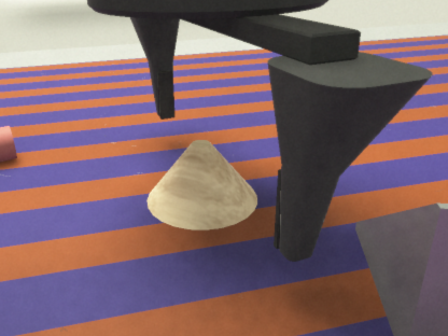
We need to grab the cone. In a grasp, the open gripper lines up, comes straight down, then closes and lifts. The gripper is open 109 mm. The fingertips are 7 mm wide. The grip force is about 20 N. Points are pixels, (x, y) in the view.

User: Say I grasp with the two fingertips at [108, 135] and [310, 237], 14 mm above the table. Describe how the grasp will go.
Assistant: It slips out of the fingers as they lift.
